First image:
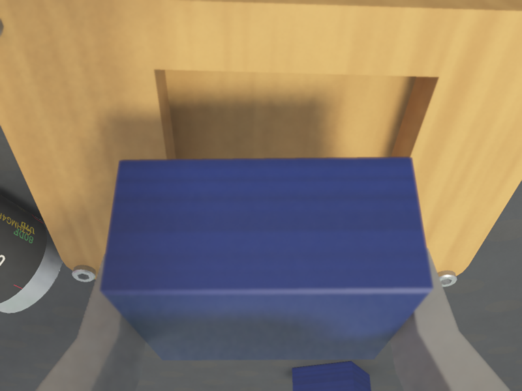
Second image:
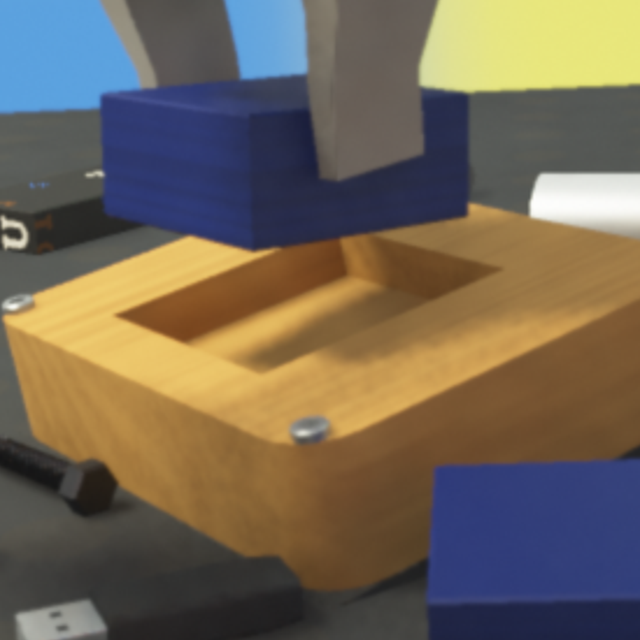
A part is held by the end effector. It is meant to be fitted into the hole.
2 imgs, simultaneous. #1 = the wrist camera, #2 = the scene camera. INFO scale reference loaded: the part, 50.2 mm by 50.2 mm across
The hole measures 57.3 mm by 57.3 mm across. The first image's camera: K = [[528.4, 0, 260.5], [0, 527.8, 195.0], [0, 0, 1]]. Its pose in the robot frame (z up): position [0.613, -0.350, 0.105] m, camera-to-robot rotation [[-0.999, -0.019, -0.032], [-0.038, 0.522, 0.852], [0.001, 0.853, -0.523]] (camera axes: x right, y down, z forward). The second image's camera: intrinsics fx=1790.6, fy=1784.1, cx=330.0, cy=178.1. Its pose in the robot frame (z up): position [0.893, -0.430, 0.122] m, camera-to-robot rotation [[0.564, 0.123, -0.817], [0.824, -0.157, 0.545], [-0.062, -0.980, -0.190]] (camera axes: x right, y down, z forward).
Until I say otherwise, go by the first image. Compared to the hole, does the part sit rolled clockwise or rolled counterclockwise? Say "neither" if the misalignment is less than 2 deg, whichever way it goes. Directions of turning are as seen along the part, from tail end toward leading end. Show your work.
Across its leading end, its midline runs from (151, 220) to (381, 218)
Matched to the hole, that would run from (150, 218) to (380, 221)
So it's rolled about 3° counterclockwise
=> Counterclockwise
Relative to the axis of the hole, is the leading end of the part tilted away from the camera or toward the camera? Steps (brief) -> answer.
If it were straight, the part would be seen about 52° from end-on
It's seen about 64° from end-on
Its tail end leans 64 - 52 = 12° away from the camera, so its leading end points toward the camera
=> Toward
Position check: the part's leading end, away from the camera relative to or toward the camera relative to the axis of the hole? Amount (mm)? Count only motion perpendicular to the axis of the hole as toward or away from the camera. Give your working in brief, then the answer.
The first image: leading end at (266, 219), hole at (287, 170)
The second image: leading end at (284, 216), hole at (303, 292)
Let g be the gap along the axis, d the offset away from the first image's camera, and s the offset to the right in the first image
s ≈ -5.1 mm
In the first image it looks 10.3 mm out along the axis: 0.73 g + 0.68 d + 0.02 s = 10.3
In the second image it looks -0.7 mm across the axis (right is positive): 0.82 d - 0.58 s = -0.7
Solving: g = 18.4 mm, d = -4.5 mm
=> Toward, 4.5 mm
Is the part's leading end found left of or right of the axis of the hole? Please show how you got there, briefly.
Leading end at (266, 219), hole at (287, 170)
Gap along the axis ≈ 18.2 mm
Pushed straight in, it lands at (265, 158)
Its miss has a component of 21.4 px left
Scale that way ≈ 4.19 px/mm
Offset = 21.4 / 4.19 = 5.1 mm
=> Left
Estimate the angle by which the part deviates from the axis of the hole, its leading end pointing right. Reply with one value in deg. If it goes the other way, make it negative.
1
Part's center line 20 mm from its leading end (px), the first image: (266, 312)
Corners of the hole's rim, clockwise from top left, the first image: (153, 69), (439, 77), (379, 241), (177, 237)
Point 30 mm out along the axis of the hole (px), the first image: (292, 277)
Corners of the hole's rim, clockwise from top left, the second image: (111, 315), (337, 226), (505, 268), (261, 374)
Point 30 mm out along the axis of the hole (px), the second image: (274, 149)
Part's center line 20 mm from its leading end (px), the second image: (282, 113)
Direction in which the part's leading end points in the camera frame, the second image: [0.02, 0.99, 0.16]
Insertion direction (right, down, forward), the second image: [0.19, 0.94, 0.27]
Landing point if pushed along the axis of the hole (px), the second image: (302, 304)
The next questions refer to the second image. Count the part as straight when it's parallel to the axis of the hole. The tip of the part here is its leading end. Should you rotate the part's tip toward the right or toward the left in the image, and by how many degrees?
Toward the right, 10°
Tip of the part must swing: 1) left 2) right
2
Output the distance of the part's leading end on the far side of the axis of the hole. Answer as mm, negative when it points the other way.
-6.7
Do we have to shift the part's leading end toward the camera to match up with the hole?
No
